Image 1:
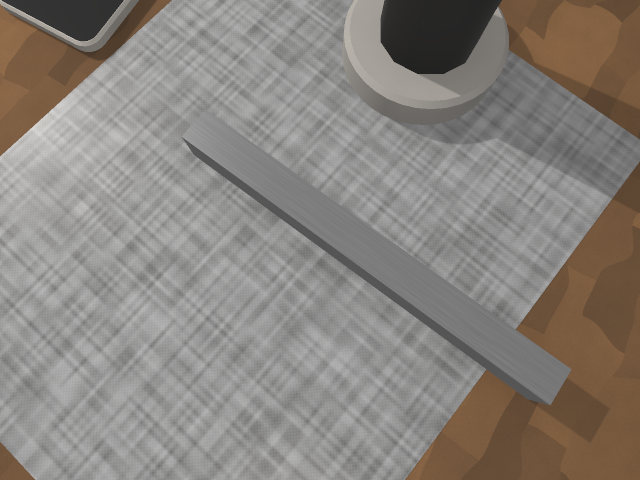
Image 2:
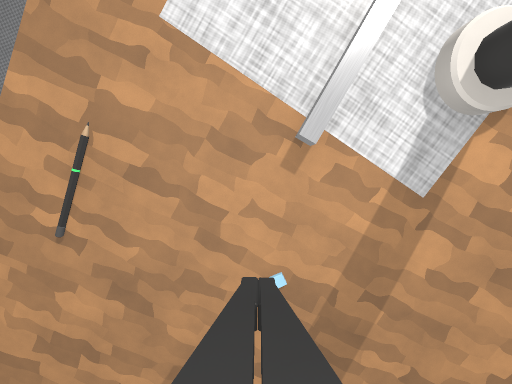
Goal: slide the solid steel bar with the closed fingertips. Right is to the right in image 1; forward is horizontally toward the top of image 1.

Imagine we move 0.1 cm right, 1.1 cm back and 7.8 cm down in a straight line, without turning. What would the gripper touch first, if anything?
Nothing
